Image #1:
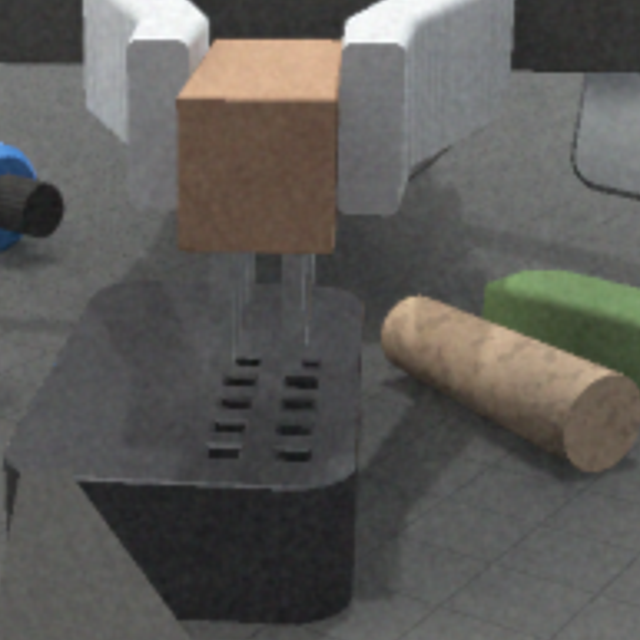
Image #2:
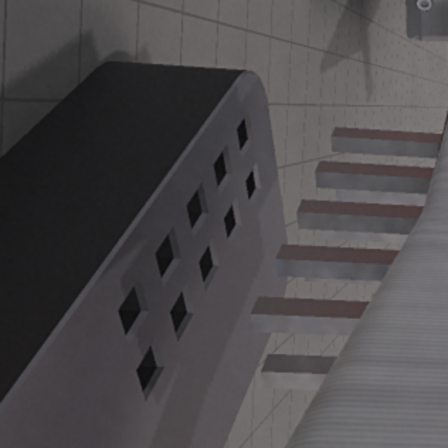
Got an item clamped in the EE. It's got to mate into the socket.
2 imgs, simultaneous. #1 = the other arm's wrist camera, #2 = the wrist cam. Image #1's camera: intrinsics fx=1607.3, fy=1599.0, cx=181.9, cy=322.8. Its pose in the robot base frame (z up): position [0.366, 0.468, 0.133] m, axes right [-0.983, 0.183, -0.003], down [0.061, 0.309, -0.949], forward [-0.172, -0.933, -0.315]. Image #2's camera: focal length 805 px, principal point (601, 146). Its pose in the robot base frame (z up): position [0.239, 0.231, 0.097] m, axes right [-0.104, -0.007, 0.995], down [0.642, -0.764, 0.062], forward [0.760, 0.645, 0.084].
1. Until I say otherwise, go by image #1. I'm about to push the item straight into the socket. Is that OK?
Yes. It's lined up and straight, so push it straight in.

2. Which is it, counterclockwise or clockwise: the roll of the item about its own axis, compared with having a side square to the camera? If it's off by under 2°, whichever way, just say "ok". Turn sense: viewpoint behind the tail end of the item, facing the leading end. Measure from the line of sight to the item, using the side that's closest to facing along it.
clockwise

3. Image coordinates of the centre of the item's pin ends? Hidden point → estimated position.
(266, 320)

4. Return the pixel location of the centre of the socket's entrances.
(266, 403)

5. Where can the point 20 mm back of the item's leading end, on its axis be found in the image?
(268, 163)

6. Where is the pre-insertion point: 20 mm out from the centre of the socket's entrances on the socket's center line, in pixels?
(268, 251)

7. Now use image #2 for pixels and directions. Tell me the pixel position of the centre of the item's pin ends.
(303, 241)

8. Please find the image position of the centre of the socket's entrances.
(203, 237)

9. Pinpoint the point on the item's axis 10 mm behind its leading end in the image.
(390, 245)

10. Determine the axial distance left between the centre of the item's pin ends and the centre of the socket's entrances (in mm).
11

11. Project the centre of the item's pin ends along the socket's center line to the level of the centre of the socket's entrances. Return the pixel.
(205, 236)

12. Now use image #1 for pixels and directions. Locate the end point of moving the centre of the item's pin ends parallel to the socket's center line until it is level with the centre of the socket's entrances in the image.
(265, 404)
